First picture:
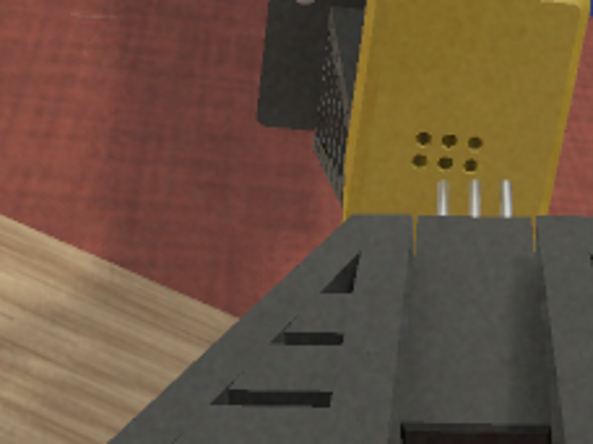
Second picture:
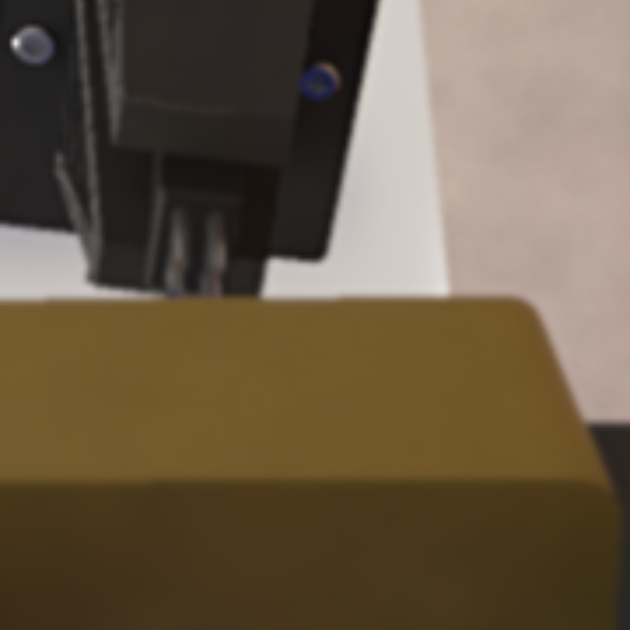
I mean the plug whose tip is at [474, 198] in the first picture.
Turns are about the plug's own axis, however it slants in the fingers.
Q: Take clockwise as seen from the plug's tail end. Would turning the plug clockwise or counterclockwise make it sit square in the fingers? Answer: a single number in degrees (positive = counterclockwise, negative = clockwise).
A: 0
